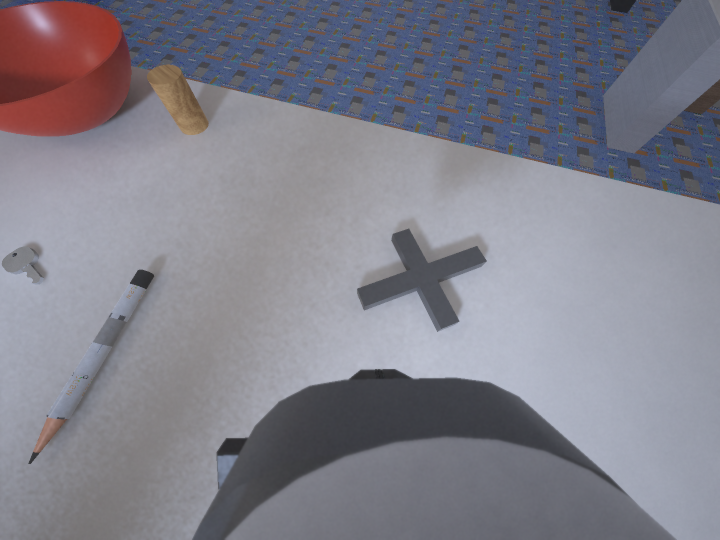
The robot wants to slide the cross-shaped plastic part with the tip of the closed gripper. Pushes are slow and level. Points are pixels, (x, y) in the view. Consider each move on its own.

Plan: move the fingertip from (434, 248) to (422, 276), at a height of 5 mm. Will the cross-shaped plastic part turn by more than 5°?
No.

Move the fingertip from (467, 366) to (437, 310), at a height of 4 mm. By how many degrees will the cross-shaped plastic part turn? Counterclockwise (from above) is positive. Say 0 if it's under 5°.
0

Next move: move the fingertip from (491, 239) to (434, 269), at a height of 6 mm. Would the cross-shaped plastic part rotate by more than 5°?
No.

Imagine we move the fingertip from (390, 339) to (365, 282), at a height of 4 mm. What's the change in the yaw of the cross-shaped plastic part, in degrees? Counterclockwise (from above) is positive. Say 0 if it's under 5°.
-20

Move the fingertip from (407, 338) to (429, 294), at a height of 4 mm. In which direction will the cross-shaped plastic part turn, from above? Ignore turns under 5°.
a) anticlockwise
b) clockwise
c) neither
a

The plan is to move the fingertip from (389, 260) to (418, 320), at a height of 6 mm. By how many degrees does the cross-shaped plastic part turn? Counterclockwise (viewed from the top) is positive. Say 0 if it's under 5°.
43

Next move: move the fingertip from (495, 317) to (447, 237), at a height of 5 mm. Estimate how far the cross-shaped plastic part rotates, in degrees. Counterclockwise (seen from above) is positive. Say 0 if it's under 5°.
35

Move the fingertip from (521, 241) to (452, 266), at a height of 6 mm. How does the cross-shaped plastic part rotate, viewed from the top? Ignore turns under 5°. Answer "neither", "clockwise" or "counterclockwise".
neither

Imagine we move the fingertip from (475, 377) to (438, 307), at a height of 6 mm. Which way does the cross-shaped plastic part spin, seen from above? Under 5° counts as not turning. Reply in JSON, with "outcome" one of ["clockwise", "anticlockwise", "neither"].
{"outcome": "neither"}
